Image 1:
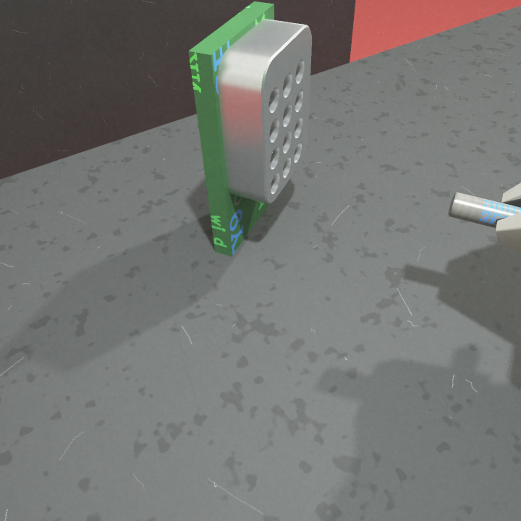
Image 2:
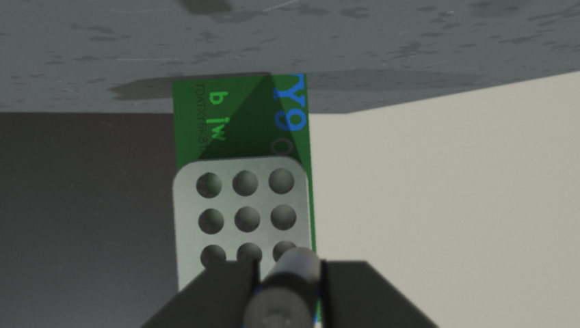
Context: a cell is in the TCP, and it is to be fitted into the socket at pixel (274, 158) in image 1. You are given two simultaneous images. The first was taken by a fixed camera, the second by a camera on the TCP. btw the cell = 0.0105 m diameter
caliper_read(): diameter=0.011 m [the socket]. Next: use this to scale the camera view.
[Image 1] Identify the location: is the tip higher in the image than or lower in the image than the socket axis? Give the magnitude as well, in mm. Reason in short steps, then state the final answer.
Tip at (451, 204), socket at (274, 158)
Gap along the axis ≈ 83.9 mm
Pushed straight in, it lands at (270, 160)
Its miss has a component of 3.1 px down in the image
Scale that way ≈ 2.13 px/mm
Offset = 3.1 / 2.13 = 1.5 mm
=> 1.5 mm lower
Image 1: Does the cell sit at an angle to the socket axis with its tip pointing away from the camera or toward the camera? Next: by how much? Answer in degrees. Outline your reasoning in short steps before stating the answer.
If it were straight, the cell would be seen about 90° from end-on
It's seen about 96° from end-on
Its tail end leans 96 - 90 = 6° away from the camera, so its tip points toward the camera
=> 6° toward
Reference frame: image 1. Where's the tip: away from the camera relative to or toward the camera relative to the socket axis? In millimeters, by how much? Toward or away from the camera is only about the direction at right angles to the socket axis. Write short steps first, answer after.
Tip at (451, 204), socket at (274, 158)
Gap along the axis ≈ 83.9 mm
Pushed straight in, it lands at (270, 160)
Its miss has a component of 3.9 px toward the camera
Scale that way ≈ 0.73 px/mm
Offset = 3.9 / 0.73 = 5.3 mm
=> 5.3 mm toward
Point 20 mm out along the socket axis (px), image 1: (313, 167)
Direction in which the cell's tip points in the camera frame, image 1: [-0.94, -0.27, 0.21]
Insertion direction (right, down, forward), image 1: [-0.90, -0.28, 0.32]
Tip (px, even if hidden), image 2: (300, 269)
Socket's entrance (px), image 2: (283, 217)
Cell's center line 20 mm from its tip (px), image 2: (292, 286)
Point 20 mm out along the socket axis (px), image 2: (282, 224)
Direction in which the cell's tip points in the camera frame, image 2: [0.10, 0.06, 0.99]
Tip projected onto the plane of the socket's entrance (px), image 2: (295, 221)
